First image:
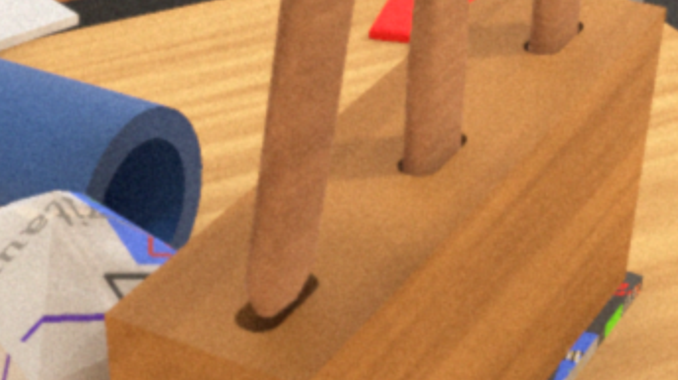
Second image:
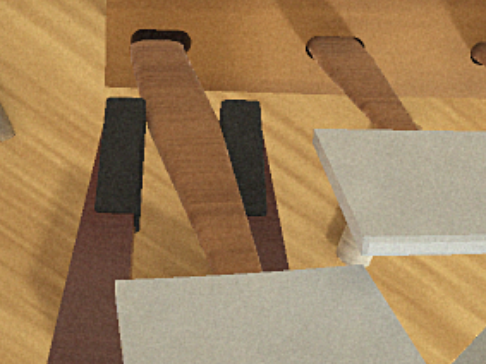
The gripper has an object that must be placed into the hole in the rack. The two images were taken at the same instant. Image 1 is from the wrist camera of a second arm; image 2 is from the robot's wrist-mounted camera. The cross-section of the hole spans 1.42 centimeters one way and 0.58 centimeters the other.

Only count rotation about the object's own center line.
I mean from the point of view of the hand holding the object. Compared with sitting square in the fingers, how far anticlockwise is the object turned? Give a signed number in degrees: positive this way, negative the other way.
0
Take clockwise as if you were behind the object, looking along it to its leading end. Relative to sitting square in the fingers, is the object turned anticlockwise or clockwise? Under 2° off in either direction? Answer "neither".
neither
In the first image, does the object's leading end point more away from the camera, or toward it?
away
